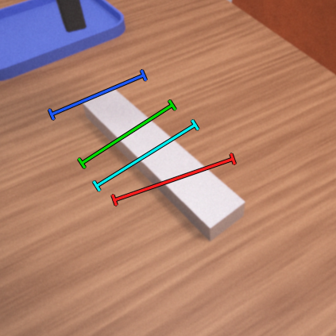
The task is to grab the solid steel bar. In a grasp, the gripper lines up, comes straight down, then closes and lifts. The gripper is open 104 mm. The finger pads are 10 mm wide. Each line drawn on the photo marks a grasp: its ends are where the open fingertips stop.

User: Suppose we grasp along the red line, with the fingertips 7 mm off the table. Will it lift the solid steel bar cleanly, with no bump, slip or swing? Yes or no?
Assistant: No
